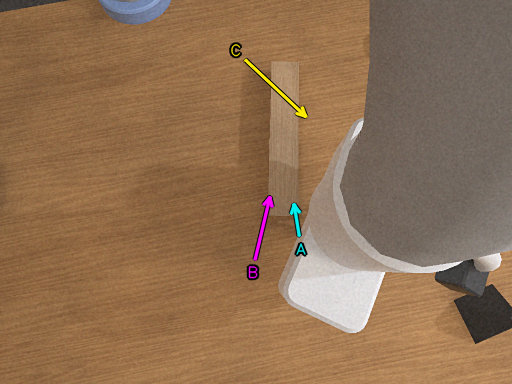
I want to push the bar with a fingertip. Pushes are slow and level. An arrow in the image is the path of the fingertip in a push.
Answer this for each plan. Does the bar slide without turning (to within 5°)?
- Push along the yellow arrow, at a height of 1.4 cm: No.
